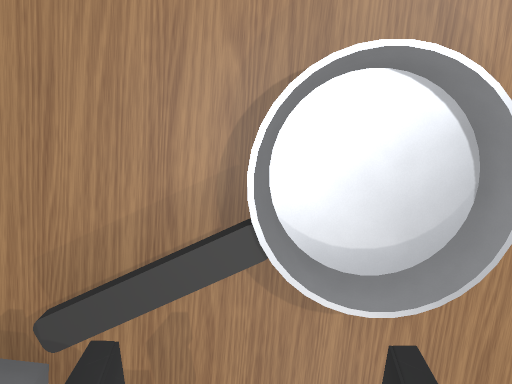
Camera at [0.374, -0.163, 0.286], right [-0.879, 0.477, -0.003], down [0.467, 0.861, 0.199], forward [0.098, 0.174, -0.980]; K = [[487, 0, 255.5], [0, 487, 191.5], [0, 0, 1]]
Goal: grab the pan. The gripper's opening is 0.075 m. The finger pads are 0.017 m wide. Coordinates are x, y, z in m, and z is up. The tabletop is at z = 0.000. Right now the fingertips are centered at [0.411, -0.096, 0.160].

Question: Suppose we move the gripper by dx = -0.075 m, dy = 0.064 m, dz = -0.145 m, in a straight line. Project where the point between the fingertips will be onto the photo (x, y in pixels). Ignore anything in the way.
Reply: [419, 262]

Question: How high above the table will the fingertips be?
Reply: 0.014 m

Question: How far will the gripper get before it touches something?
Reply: About 0.147 m

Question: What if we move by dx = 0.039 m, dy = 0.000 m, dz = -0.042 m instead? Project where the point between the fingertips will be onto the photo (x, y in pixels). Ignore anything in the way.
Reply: [163, 350]

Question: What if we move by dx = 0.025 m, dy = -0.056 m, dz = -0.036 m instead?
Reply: [111, 210]

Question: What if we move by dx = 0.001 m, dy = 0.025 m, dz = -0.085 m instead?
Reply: [279, 309]
